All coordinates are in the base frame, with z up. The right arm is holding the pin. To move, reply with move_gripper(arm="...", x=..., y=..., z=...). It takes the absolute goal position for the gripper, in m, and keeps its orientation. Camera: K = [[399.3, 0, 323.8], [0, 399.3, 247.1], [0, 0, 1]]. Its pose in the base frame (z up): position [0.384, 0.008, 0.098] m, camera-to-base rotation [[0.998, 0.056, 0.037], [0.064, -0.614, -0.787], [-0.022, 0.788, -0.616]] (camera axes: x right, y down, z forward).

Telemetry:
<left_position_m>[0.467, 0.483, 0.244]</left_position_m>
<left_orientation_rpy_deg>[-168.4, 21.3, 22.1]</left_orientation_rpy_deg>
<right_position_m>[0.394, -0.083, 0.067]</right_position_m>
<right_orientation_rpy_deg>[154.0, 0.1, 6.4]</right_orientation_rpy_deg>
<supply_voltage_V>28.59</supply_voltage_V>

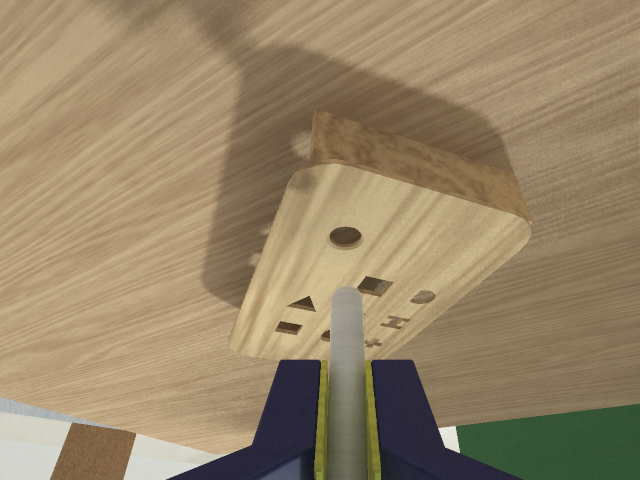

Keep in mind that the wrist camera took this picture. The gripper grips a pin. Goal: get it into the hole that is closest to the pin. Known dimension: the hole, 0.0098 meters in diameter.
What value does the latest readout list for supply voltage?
28.59 V
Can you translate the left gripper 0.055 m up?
move_gripper(arm="left", x=0.467, y=0.483, z=0.299)
